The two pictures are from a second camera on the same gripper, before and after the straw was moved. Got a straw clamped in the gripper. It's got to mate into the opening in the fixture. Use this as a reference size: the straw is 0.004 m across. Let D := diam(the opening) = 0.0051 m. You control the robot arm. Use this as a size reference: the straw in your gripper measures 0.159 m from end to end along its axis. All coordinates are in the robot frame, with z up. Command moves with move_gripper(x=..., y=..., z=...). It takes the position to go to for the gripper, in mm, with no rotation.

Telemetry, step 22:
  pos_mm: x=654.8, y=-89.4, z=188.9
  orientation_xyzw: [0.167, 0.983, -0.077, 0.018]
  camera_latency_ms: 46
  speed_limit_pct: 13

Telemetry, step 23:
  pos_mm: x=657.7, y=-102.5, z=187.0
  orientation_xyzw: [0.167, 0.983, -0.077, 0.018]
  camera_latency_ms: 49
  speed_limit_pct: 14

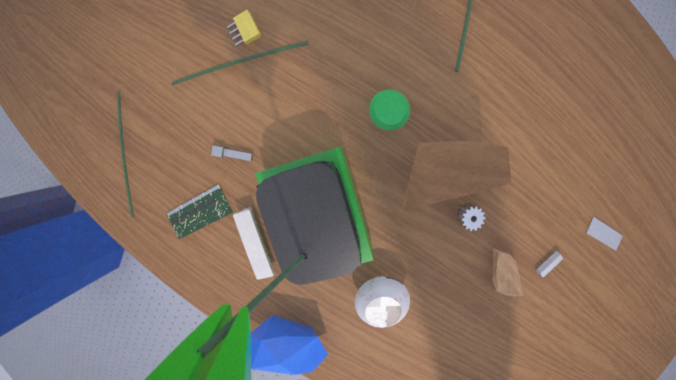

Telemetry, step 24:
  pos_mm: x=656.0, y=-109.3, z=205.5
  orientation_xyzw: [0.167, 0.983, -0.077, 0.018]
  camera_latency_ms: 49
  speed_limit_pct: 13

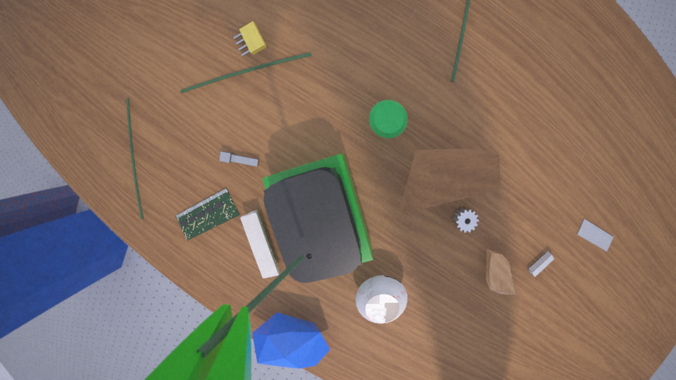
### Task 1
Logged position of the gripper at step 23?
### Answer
x=657.7, y=-102.5, z=187.0

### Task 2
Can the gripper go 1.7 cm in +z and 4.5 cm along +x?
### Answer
move_gripper(x=701.0, y=-109.3, z=222.5)
